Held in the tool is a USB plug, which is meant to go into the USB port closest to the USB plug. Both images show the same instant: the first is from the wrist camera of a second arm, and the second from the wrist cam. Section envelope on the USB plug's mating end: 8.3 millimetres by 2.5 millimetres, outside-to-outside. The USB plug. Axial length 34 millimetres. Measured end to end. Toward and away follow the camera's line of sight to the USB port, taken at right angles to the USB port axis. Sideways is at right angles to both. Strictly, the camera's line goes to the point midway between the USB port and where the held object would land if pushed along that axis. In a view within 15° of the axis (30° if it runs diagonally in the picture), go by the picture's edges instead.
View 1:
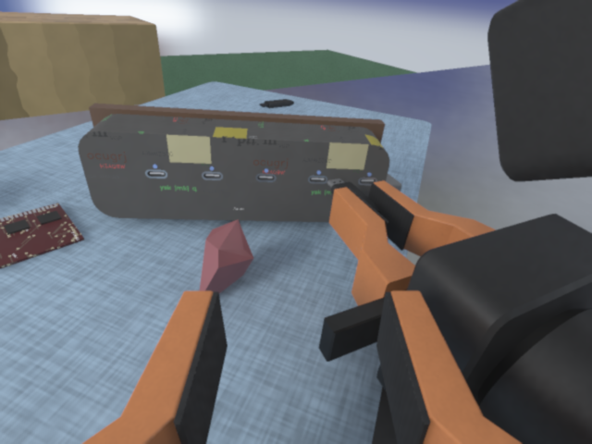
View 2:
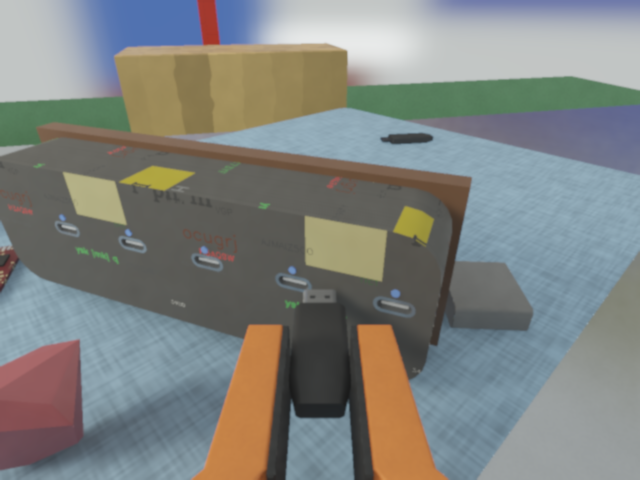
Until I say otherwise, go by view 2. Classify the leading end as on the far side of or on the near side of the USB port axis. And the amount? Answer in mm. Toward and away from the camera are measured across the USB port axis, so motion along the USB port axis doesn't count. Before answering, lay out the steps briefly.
View 2: leading end at [320, 292], USB port at [293, 282]
View 1: leading end at [333, 181], USB port at [317, 179]
Let g be the gap along the axis, d the offset away from view 2's camera, and s the offset to the right in view 2
s ≈ 7.1 mm
In view 2 it looks -2.0 mm out along the axis: 0.69 g + 0.72 d - 0.03 s = -2.0
In view 1 it looks 7.7 mm across the axis (right is positive): -0.74 d + 0.68 s = 7.7
Solving: g = 1.5 mm, d = -3.9 mm
So: 3.9 mm to the near side
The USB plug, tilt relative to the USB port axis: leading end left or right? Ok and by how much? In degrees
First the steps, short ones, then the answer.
Leading end at [320, 292]
30 mm back along its center line: [320, 392]
If it were straight, that would be at [264, 382]
The difference has a component of 50.9 px right
At about 5.23 px/mm, that's 50.9 / 5.23 = 9.7 mm
Its back end leans asin(9.7 / 30) = 19° that way, so its leading end points left
So: 19° left
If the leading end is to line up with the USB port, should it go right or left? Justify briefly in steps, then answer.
Leading end at [320, 292], USB port at [293, 282]
Gap along the axis ≈ 1.6 mm
Pushed straight in, it lands at [322, 289]
Its miss has a component of 27.4 px right
Scale that way ≈ 3.85 px/mm
Offset = 27.4 / 3.85 = 7.1 mm
So: Left
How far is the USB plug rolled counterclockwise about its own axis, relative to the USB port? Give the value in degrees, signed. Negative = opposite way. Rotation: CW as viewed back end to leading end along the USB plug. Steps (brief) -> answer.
Across its leading end, its midline runs from [303, 292] to [336, 292]
Matched to the USB port, that would run from [303, 292] to [336, 292]
So it's rolled about 0°
So: 0
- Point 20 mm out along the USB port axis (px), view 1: [323, 199]
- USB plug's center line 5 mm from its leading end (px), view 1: [338, 185]
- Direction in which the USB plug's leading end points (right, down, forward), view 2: [0.00, -0.52, 0.85]
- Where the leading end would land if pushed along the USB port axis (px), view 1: [333, 179]
